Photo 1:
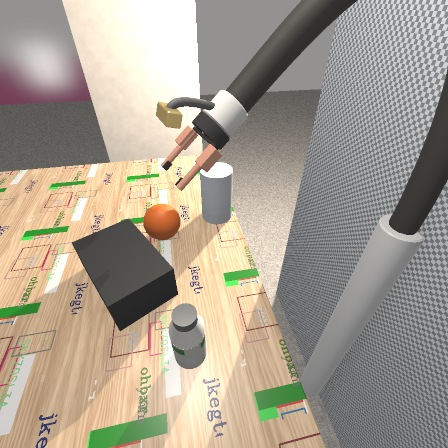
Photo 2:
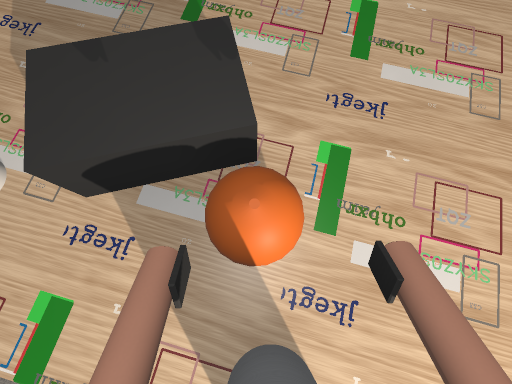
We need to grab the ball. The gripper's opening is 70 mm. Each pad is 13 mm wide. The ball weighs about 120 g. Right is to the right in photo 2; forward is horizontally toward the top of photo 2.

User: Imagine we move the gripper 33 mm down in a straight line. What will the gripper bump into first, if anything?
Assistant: Nothing
